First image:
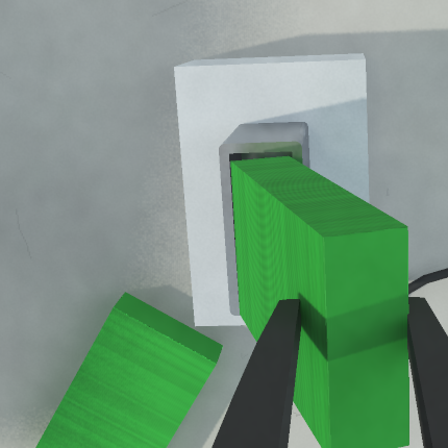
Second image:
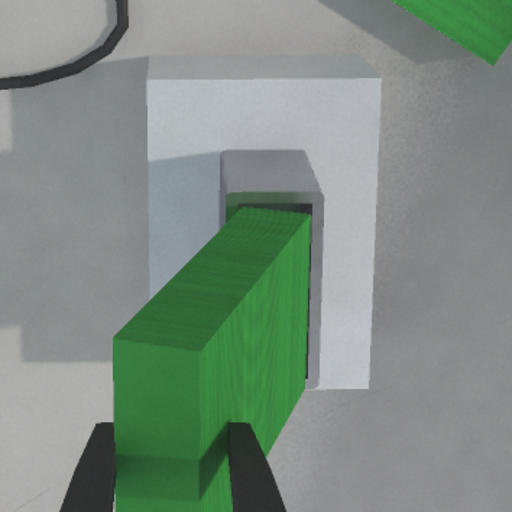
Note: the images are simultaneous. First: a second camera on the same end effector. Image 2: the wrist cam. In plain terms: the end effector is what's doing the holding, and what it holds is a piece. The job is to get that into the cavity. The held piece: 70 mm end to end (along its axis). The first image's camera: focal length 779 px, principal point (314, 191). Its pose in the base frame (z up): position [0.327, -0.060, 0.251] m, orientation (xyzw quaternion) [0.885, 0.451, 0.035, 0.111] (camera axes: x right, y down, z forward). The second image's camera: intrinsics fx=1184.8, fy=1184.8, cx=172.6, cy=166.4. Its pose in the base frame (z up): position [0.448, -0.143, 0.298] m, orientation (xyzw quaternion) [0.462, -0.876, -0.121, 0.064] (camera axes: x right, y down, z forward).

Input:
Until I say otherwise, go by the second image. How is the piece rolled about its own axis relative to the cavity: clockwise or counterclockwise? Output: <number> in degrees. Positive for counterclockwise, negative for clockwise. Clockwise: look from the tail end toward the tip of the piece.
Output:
-0.4
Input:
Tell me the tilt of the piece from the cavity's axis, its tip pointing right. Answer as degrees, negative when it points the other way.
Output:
19.4
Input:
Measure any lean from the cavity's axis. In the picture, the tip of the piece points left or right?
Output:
right
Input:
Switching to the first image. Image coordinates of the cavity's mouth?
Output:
(264, 231)
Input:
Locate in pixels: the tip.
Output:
(263, 235)
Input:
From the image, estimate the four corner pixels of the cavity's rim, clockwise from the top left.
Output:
(228, 153), (291, 151), (299, 305), (239, 306)
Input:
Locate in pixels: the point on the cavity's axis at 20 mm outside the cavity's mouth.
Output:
(255, 255)
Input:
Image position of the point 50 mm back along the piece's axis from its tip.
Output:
(329, 305)
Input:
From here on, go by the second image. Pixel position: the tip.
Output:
(274, 298)
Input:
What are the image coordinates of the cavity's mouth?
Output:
(273, 293)
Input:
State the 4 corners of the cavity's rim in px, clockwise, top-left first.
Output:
(237, 203), (312, 202), (307, 378), (236, 379)
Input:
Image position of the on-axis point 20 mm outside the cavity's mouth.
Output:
(281, 331)
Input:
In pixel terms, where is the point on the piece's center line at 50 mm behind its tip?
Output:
(197, 403)
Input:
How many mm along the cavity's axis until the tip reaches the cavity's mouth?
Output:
3.6 mm
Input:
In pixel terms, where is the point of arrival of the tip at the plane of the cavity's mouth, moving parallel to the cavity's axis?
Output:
(273, 292)
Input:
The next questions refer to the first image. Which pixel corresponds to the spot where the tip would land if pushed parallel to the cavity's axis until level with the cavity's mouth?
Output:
(265, 231)
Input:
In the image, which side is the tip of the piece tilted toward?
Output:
Left
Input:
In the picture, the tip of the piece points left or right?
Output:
left
